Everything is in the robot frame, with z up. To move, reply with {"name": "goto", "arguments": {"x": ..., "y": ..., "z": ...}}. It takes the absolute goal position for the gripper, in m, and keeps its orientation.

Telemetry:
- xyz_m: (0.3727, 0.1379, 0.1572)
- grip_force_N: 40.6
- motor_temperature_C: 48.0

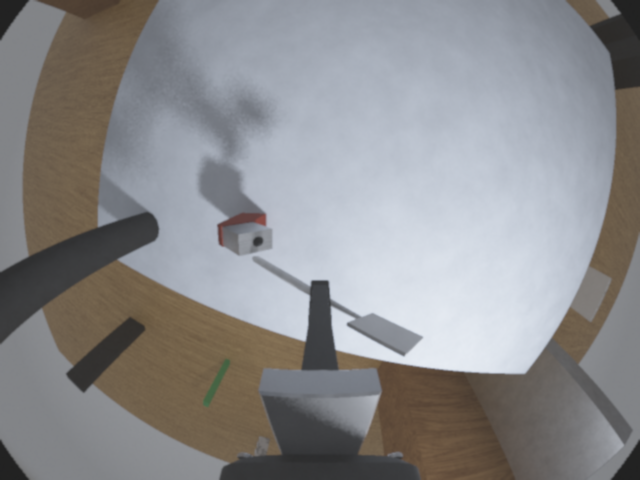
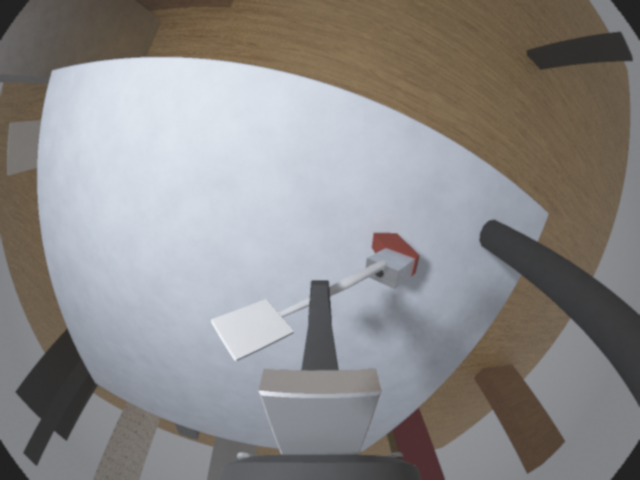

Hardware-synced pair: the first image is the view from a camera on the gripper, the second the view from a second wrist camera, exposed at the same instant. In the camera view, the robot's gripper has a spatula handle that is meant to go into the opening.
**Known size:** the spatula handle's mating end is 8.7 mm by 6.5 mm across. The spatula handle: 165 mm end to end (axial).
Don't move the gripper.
{"name": "goto", "arguments": {"x": 0.3727, "y": 0.1379, "z": 0.1572}}
